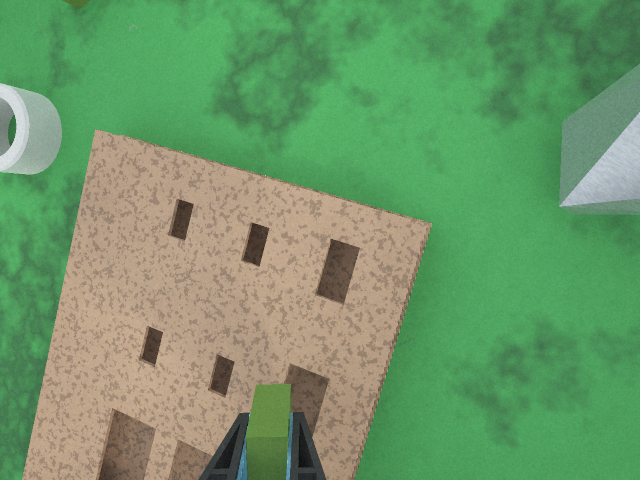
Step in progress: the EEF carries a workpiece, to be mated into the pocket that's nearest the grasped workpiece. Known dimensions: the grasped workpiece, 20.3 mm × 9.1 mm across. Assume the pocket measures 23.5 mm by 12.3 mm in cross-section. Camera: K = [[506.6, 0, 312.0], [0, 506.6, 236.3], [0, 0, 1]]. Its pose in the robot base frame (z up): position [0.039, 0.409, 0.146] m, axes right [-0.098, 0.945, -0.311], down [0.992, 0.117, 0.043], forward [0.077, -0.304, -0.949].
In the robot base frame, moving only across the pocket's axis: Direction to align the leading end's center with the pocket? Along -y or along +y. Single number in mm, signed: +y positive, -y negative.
3.0
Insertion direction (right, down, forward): [0.31, -0.04, 0.95]
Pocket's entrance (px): (298, 409)

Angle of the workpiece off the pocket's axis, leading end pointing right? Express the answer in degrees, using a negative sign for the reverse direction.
-18.3

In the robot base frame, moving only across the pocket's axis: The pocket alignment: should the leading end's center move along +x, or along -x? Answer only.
+x

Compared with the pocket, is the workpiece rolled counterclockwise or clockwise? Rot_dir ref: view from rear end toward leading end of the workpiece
Counterclockwise
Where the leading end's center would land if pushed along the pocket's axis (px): (288, 404)
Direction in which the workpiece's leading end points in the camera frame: [-0.01, -0.23, 0.97]

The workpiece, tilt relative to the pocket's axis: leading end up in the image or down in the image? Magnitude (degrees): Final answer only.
Up, 10.4°

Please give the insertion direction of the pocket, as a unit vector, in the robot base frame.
[0.00, 0.00, -1.00]

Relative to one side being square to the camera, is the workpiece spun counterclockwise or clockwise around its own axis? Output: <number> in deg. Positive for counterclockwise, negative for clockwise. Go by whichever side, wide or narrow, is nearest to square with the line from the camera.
7.1

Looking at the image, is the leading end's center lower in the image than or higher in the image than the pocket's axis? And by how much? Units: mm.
Higher, 0.9 mm
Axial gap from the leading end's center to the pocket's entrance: 10.6 mm
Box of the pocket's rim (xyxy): [268, 362, 329, 455]

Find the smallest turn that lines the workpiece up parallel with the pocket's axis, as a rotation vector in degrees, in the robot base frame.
[19, -9, 0]
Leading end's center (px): (274, 418)

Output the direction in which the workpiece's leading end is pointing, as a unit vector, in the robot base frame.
[-0.15, -0.33, -0.93]
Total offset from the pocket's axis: 3.1 mm
